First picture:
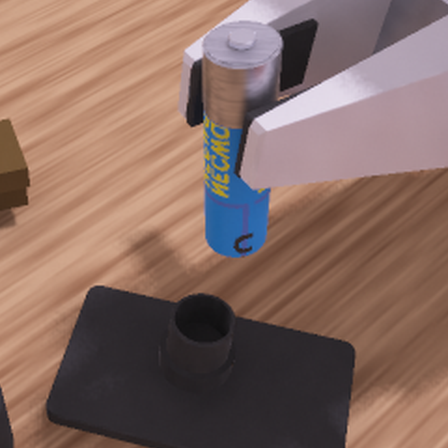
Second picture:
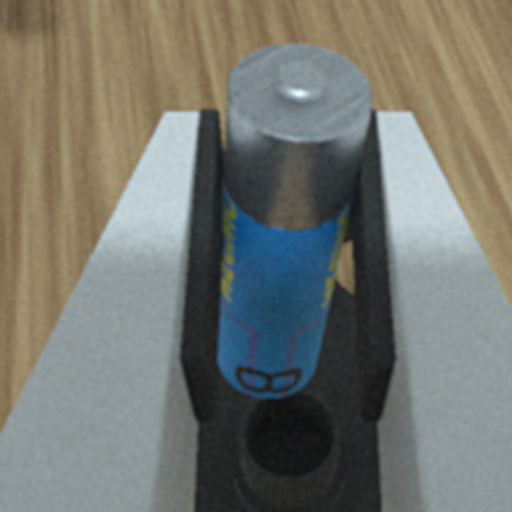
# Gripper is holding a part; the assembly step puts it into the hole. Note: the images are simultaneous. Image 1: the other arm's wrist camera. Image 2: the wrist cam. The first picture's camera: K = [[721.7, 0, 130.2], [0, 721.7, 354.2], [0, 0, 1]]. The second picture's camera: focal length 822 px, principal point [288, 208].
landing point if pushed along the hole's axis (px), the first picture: [215, 324]
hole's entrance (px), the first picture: [203, 318]
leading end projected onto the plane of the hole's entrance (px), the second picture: [271, 443]
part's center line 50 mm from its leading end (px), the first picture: [242, 42]
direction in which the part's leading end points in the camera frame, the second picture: [-0.08, 0.65, 0.75]
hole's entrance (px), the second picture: [289, 432]
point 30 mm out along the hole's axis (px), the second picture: [289, 361]
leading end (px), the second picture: [267, 354]
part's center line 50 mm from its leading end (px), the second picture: [300, 86]
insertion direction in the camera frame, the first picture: [-0.03, 0.54, 0.84]
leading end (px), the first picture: [235, 235]
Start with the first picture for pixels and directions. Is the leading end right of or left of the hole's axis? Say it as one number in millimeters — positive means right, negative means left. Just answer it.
4
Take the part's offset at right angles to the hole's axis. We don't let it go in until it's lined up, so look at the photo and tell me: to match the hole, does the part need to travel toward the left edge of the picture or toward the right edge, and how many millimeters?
Toward the left edge, 4 mm
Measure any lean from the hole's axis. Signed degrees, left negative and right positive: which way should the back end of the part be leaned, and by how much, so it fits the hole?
+7°
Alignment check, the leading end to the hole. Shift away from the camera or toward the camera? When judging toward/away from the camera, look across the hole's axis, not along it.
away
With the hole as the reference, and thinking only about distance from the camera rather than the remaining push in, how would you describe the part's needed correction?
Further from the camera
